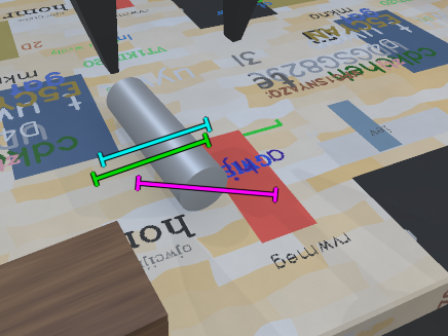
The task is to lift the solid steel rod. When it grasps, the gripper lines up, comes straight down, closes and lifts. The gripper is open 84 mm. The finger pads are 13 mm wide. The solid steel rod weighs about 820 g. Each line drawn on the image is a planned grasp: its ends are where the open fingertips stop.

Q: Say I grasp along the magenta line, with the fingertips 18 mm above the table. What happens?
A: It slips out as the fingers close.
